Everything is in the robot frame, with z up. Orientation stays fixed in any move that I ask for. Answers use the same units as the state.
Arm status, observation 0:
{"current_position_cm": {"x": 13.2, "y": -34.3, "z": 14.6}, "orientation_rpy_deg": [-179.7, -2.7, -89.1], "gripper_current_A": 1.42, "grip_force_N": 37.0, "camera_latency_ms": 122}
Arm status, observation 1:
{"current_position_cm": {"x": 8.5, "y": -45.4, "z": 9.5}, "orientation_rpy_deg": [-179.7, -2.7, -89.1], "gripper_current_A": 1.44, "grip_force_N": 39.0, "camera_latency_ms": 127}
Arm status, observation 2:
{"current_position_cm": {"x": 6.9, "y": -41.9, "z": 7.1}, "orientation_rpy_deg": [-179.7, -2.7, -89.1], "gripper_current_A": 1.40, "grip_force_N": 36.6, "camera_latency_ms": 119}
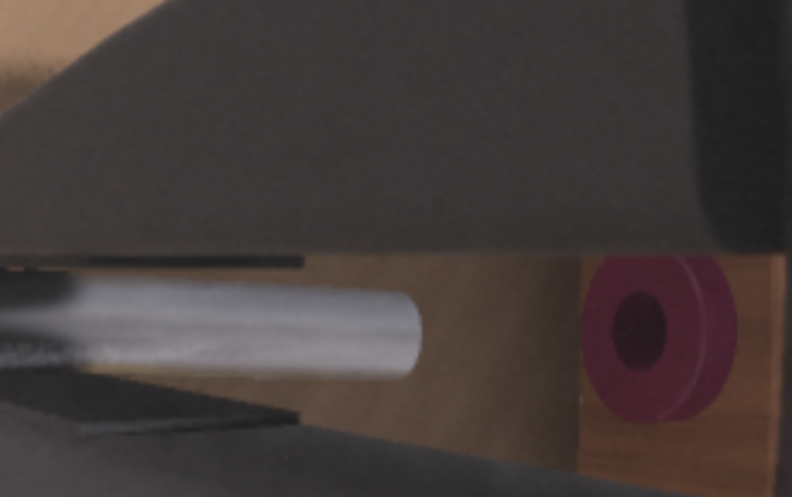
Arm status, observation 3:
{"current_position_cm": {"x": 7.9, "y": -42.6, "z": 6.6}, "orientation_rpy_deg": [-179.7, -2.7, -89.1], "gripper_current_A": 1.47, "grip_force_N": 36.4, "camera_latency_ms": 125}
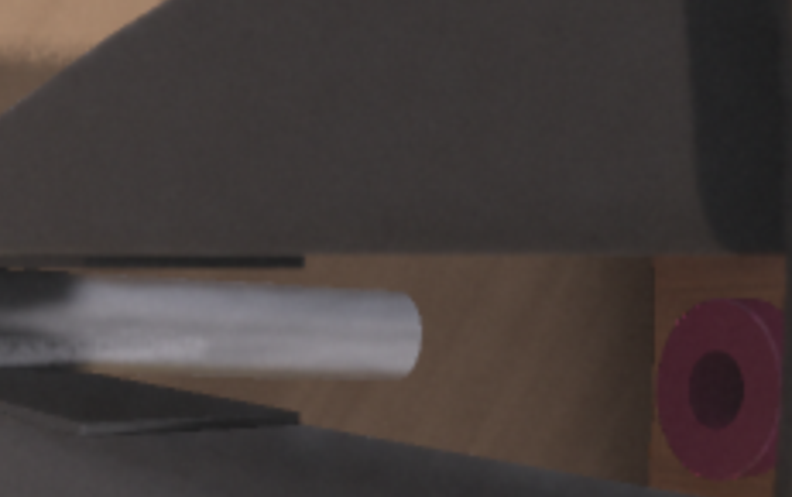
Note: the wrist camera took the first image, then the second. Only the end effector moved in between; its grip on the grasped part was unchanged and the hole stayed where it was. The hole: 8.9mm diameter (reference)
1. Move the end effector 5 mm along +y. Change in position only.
{"x": 0.0, "y": 0.5, "z": 0.0}
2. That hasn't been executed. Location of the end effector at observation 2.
{"x": 6.9, "y": -41.9, "z": 7.1}
